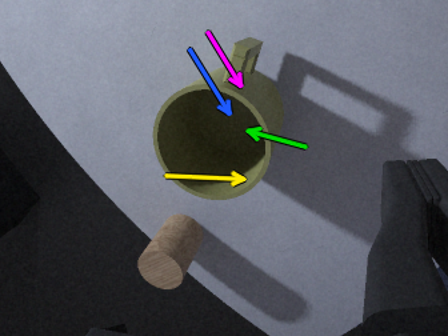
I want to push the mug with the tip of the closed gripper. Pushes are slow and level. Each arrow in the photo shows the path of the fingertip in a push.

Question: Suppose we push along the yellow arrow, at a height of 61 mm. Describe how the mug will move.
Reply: It slides, and turns counterclockwise by about 40° (seen from above).
